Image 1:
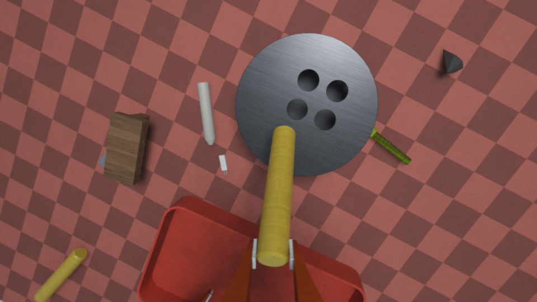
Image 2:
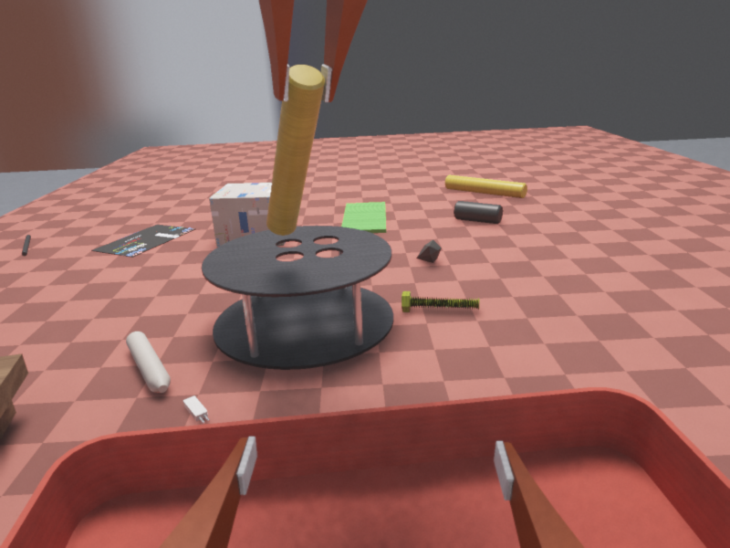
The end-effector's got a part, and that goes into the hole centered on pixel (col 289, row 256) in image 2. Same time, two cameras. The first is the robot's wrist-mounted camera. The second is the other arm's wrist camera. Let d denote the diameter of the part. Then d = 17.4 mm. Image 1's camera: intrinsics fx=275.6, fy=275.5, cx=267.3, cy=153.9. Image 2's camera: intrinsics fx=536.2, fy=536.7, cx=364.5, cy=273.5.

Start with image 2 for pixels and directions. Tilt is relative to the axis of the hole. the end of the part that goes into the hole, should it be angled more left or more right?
right
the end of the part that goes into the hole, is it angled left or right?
left
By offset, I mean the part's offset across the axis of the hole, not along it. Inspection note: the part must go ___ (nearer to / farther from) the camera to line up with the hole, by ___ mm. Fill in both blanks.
Farther from, 18.6 mm
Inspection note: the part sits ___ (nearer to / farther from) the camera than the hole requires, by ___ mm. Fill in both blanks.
Nearer to, 18.6 mm
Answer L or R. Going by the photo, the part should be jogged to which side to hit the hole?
R
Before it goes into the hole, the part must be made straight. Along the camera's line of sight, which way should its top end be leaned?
Away from the camera
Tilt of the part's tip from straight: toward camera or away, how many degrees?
Away, 32°
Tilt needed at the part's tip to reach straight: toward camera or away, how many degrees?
Toward, 32°
